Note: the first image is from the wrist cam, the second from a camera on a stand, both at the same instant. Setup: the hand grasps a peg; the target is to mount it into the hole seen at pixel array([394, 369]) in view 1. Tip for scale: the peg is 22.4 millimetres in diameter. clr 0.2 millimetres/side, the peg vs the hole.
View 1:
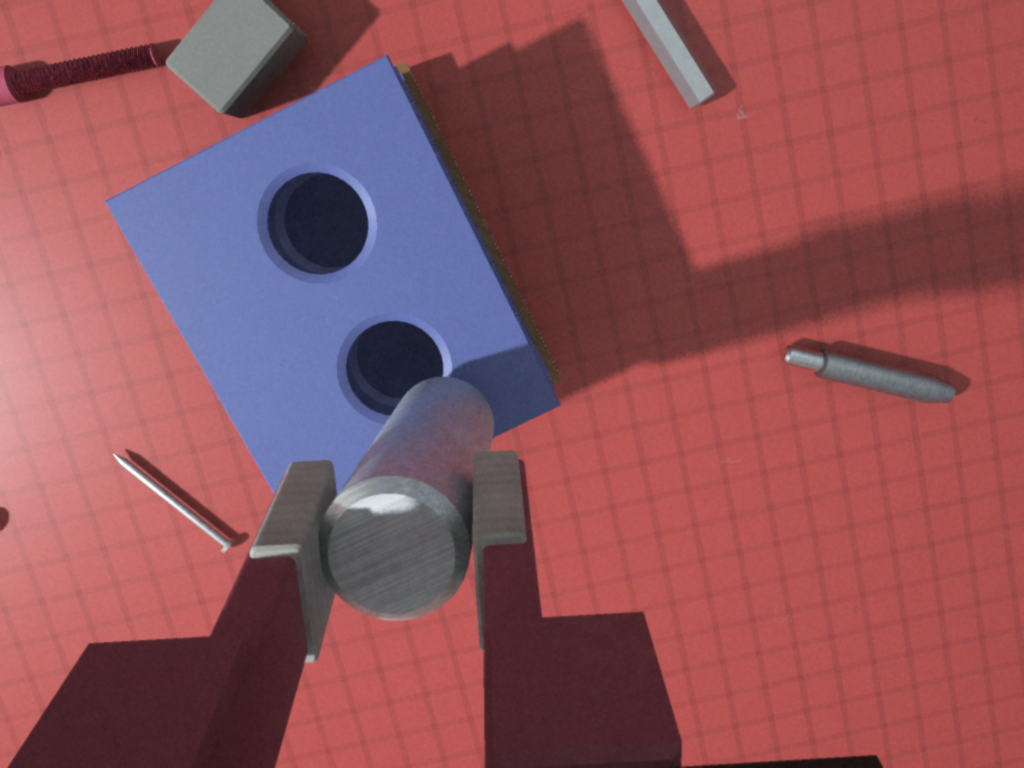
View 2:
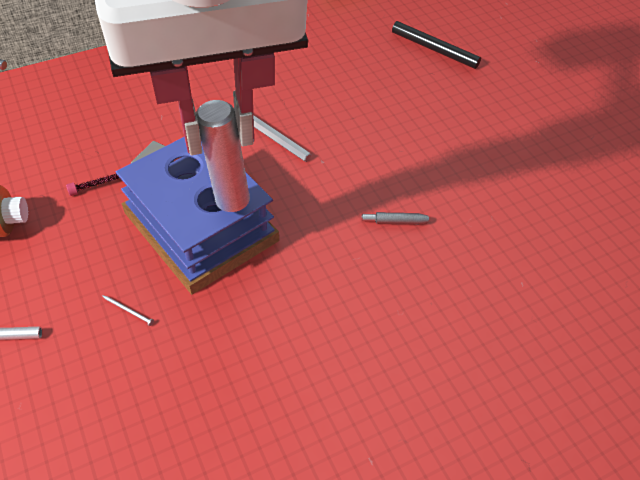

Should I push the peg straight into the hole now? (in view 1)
Not yet. Swing the peg's tail end 3° right, pivoting on its leading end. Move the peg 12 mm left and 11 mm up in the image. Then slide it straight in.
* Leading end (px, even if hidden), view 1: x=445, y=423
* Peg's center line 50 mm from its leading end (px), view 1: x=416, y=492
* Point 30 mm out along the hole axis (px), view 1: x=379, y=399
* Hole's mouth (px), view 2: x=213, y=198
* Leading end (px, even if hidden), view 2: x=233, y=200
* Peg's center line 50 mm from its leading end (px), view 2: x=221, y=146
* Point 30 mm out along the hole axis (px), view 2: x=209, y=167
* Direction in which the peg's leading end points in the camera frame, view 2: [0.03, 0.60, 0.80]
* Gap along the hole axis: 7 mm
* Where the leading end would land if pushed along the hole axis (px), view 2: x=233, y=207
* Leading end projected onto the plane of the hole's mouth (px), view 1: x=446, y=415
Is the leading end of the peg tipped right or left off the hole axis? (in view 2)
Right
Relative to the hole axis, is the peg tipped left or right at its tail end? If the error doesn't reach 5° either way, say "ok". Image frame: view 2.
ok
